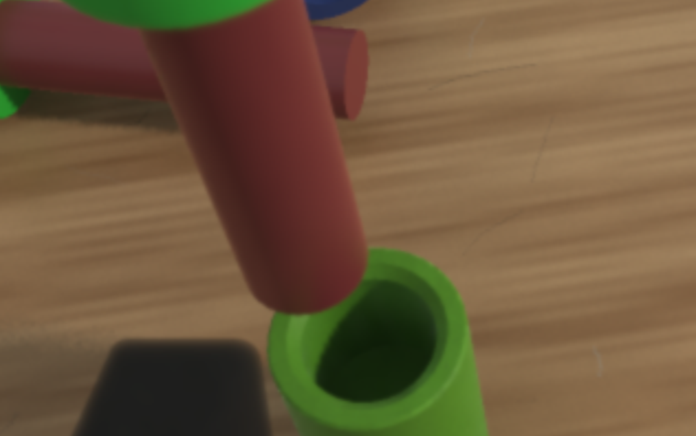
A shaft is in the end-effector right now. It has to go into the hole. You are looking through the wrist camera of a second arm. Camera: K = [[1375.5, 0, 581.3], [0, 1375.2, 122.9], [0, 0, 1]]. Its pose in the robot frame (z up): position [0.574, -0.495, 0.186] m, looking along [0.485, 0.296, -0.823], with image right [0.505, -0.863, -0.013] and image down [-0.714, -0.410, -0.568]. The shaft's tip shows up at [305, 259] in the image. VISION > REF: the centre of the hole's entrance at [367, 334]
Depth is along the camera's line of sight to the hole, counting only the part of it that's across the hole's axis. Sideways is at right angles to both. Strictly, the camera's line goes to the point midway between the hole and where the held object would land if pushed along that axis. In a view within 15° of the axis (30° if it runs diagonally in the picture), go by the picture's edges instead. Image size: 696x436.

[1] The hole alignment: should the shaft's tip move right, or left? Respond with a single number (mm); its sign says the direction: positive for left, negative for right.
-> -4

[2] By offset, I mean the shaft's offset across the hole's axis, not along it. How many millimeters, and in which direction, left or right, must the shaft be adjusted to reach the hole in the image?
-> 4 mm, right

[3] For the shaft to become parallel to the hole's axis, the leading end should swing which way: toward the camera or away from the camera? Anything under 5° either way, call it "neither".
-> neither
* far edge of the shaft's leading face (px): [289, 210]

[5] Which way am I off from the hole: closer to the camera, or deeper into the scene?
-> Deeper into the scene.

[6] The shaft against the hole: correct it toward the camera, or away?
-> toward the camera
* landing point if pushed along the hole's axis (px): [315, 285]

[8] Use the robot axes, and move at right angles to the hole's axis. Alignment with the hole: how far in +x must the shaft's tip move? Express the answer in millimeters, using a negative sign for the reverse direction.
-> -2
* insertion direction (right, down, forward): [0.01, 0.57, 0.82]
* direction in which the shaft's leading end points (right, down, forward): [0.00, 0.57, 0.82]

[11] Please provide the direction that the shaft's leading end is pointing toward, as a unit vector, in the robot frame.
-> [-0.01, 0.00, -1.00]

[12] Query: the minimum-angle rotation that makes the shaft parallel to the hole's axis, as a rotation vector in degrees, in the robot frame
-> [0, -1, 0]
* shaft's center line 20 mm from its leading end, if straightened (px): [274, 172]
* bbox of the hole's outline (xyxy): [298, 273, 435, 397]
